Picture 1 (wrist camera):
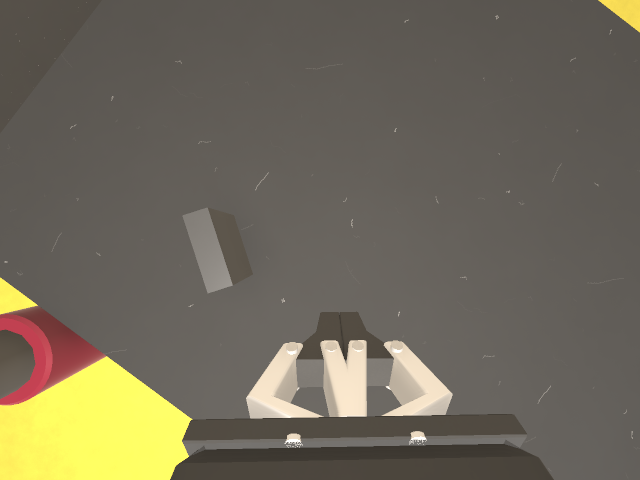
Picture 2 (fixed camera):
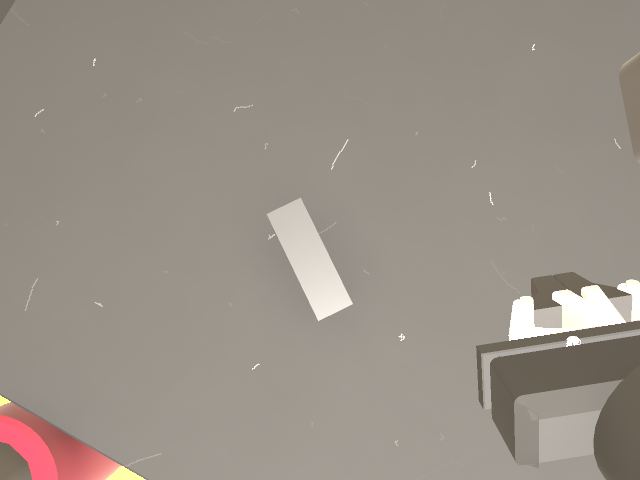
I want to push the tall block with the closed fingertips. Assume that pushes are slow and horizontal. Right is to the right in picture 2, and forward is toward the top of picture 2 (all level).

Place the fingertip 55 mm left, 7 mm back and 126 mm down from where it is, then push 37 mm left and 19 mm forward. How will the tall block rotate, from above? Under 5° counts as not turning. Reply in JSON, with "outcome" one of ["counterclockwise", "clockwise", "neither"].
{"outcome": "clockwise"}

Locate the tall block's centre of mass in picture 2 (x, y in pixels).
(310, 261)
